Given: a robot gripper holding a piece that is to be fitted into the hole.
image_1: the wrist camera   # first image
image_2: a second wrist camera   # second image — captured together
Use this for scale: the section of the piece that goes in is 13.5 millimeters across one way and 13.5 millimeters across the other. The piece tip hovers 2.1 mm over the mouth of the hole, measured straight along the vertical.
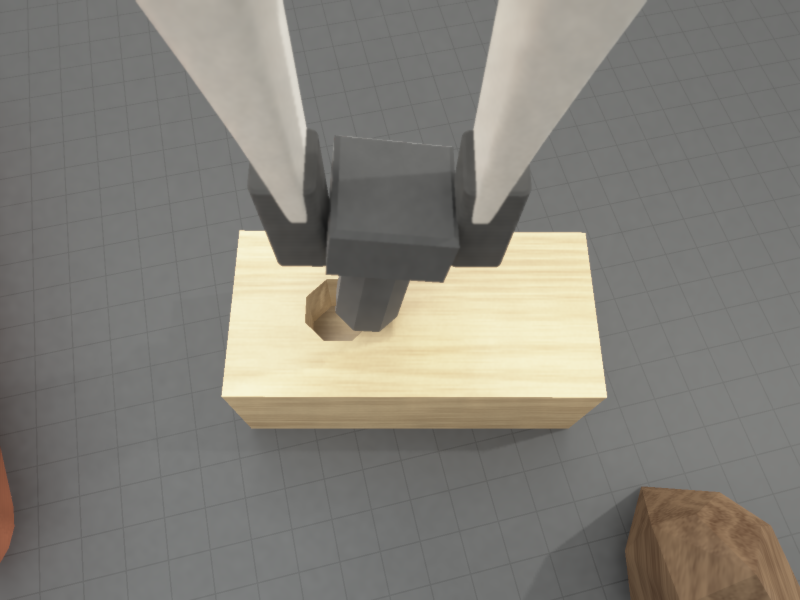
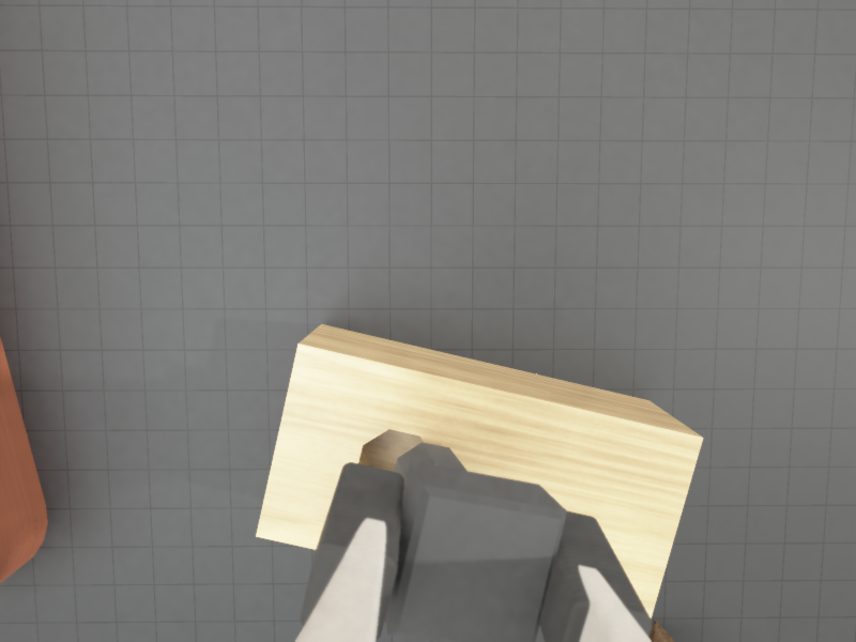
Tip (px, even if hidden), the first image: (366, 304)
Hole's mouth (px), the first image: (338, 309)
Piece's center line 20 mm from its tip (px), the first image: (377, 258)
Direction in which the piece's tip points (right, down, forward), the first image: [-0.16, 0.45, 0.88]
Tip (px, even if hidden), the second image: (427, 477)
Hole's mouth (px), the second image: (396, 468)
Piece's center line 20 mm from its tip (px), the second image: (446, 513)
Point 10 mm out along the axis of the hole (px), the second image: (394, 486)
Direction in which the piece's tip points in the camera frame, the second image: [-0.17, -0.08, 0.98]
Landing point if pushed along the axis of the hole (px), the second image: (426, 473)
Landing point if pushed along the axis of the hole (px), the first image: (366, 308)
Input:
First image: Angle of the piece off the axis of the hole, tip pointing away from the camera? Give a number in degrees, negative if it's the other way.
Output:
-3
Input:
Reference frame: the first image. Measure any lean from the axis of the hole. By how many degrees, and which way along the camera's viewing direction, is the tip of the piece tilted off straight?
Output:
3° toward the camera
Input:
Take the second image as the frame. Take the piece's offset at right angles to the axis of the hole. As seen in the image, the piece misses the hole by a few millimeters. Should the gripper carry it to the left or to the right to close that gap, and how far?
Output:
To the left, 6.1 mm
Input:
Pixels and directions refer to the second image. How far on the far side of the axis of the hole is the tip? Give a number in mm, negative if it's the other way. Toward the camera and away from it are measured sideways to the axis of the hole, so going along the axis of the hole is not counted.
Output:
0.9
